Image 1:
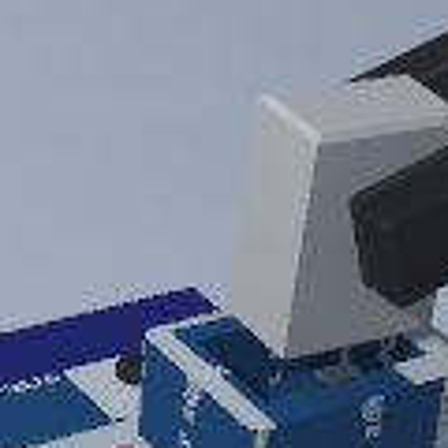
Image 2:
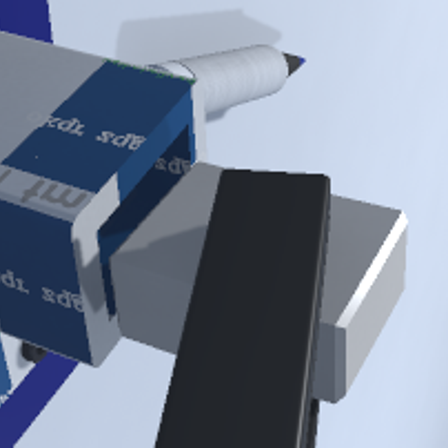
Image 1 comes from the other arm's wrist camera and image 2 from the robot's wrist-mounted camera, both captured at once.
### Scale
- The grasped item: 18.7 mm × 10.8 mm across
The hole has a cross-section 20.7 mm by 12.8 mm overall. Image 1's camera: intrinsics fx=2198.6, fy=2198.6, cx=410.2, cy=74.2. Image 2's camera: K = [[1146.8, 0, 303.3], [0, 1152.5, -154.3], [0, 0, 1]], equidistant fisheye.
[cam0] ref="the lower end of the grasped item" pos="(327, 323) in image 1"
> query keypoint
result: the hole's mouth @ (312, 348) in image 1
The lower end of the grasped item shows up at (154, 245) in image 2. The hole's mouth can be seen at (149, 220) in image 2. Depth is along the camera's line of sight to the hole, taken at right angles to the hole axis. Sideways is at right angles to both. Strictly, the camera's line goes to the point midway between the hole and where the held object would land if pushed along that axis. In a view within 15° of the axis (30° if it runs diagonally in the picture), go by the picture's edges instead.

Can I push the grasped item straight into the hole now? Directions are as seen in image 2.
No. Tilt the grasped item's tail end 2 deg to the far side, pivoting on its leading end. Move the grasped item 2 mm toward the top of the picture and 1 mm to the far side. Then push it straight in.
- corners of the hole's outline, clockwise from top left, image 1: (195, 341), (356, 298), (429, 354), (264, 402)
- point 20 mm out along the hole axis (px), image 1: (334, 175)
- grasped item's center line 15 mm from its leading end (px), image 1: (349, 195)
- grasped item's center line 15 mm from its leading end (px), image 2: (282, 281)
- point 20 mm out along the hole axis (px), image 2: (321, 267)
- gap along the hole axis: 2 mm
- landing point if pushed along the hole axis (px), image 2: (139, 240)
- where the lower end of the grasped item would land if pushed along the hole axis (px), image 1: (326, 338)
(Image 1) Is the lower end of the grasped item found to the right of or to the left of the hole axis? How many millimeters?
1 mm right
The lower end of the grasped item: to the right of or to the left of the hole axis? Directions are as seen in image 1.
right
